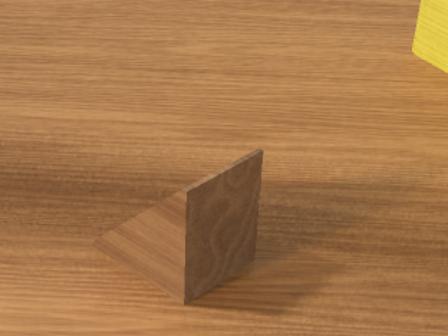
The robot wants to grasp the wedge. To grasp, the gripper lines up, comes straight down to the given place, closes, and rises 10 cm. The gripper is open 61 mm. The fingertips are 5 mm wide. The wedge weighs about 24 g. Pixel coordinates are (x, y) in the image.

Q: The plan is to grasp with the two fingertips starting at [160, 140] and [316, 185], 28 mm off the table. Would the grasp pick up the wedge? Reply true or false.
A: false
